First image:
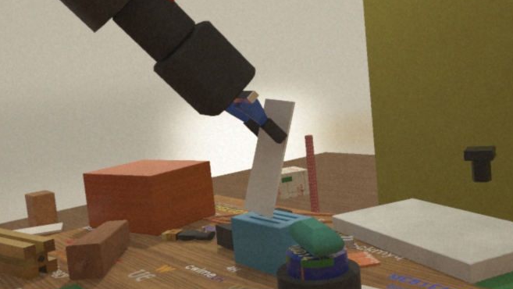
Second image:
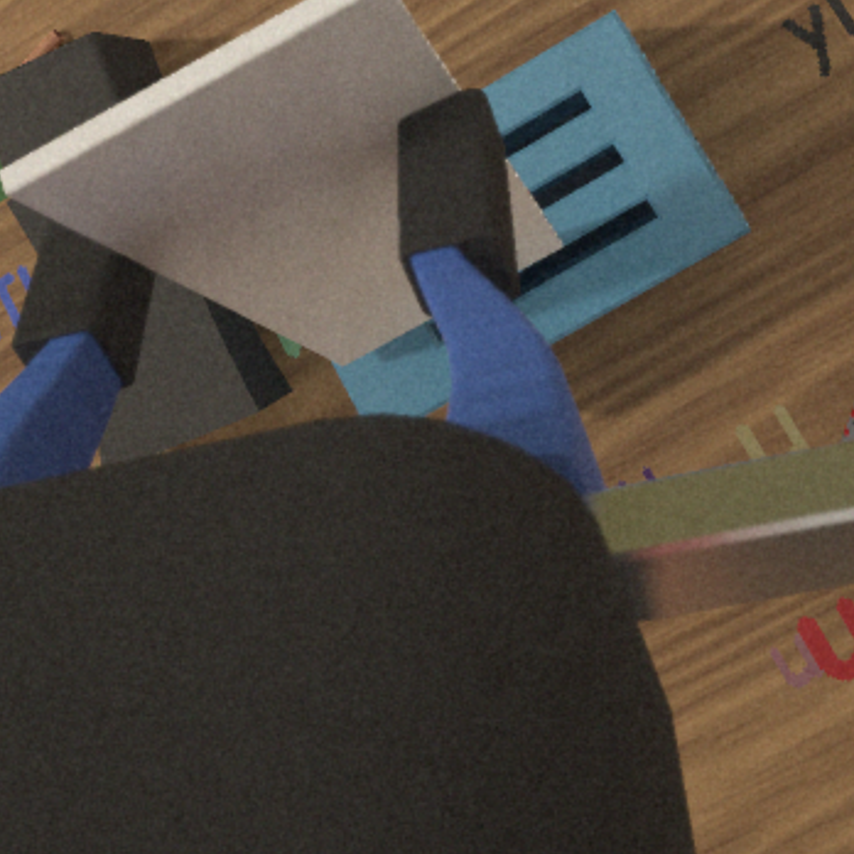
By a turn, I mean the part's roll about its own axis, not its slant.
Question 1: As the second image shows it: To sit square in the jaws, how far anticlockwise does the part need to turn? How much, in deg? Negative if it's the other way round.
-16

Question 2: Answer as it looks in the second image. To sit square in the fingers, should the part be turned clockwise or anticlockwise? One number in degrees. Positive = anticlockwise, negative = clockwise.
-16

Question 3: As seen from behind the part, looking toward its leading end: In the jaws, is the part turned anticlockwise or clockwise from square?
Anticlockwise
